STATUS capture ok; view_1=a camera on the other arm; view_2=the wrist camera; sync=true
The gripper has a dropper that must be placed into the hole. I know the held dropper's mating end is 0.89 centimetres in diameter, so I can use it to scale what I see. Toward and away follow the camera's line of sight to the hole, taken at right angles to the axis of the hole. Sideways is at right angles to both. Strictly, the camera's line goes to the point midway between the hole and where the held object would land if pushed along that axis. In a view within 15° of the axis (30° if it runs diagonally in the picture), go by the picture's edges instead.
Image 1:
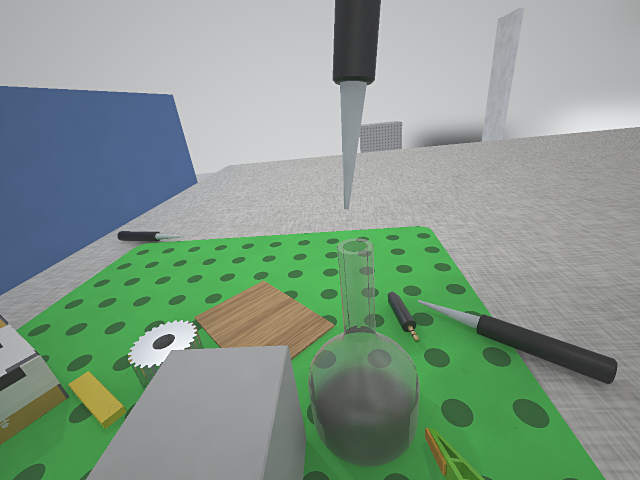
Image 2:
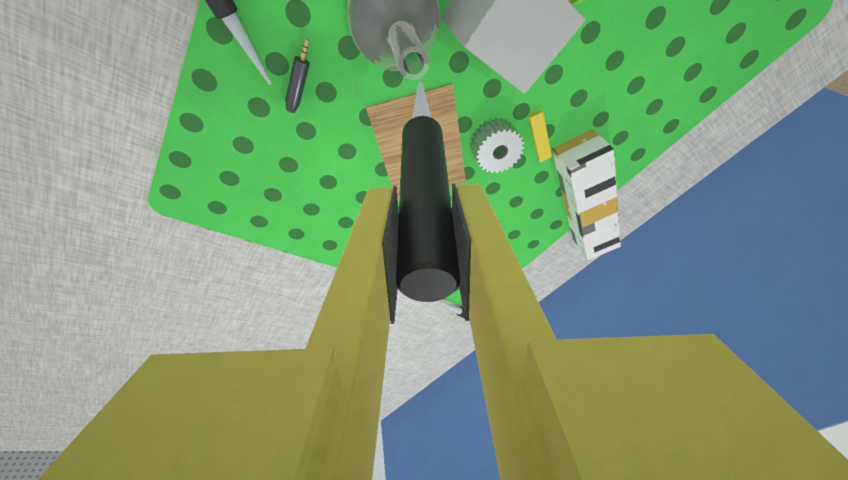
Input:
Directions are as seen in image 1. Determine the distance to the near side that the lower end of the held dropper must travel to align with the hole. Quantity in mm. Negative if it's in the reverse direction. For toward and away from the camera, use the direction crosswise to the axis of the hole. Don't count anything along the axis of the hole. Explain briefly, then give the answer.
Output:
Image 1: tip at (346, 209), hole at (355, 246)
Image 2: tip at (420, 83), hole at (413, 63)
Let g be the gap along the axis, d the offset away from image 1's camera, and s the offset to the right in image 1
s ≈ -2.5 mm
In image 1 it looks 14.3 mm out along the axis: 0.89 g + 0.45 d + 0.01 s = 14.3
In image 2 it looks -1.0 mm across the axis (right is positive): -0.87 d - 0.49 s = -1.0
Solving: g = 14.8 mm, d = 2.6 mm
Final answer: 2.6
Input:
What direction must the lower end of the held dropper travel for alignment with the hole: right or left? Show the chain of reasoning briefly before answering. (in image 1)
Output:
Tip at (346, 209), hole at (355, 246)
Gap along the axis ≈ 14.8 mm
Pushed straight in, it lands at (348, 243)
Its miss has a component of 6.3 px left
Scale that way ≈ 2.51 px/mm
Offset = 6.3 / 2.51 = 2.5 mm
Final answer: right
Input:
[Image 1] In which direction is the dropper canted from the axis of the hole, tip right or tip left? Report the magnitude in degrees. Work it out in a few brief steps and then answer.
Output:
Tip at (346, 209)
50 mm back along its center line: (354, 58)
If it were straight, that would be at (336, 56)
The difference has a component of 18.1 px right
At about 3.19 px/mm, that's 18.1 / 3.19 = 5.7 mm
Its tail end leans asin(5.7 / 50) = 7° that way, so its tip points left
Final answer: left, 7°
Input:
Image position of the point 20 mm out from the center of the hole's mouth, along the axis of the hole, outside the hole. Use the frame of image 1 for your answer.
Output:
(352, 197)
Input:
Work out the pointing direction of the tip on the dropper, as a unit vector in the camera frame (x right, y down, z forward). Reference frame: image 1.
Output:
[-0.02, 0.94, 0.34]
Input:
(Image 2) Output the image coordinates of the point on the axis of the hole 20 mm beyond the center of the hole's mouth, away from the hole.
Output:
(421, 80)
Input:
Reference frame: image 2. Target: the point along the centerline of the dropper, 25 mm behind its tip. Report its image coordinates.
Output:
(421, 110)
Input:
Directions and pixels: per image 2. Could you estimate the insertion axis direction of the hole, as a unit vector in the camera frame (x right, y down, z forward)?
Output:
[-0.17, -0.70, 0.70]
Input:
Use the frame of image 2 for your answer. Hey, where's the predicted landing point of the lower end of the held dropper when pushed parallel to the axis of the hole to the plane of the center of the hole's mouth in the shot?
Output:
(415, 71)
